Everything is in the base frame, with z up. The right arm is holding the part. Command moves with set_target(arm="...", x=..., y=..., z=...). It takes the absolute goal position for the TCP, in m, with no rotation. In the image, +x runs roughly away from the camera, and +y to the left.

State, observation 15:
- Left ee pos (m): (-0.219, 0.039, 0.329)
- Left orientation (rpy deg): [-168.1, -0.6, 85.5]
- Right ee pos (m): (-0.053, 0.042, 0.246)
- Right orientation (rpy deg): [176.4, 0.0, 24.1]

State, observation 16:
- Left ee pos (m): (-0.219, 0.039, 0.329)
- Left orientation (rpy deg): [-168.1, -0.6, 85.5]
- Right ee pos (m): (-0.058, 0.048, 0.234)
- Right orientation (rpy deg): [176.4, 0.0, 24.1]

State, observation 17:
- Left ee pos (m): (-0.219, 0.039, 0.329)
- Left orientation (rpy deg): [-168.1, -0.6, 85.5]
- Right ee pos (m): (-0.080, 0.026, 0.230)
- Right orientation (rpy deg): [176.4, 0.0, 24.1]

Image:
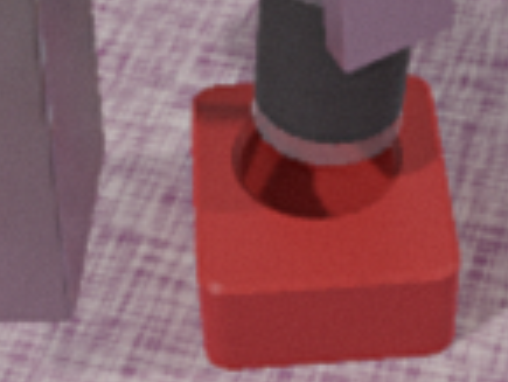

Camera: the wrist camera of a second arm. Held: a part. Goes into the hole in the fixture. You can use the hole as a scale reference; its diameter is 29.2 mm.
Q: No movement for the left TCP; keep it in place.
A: set_target(arm="left", x=-0.219, y=0.039, z=0.329)
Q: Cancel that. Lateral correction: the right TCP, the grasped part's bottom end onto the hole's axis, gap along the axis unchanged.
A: set_target(arm="right", x=-0.079, y=0.028, z=0.230)
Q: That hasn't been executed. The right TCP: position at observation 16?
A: (-0.058, 0.048, 0.234)
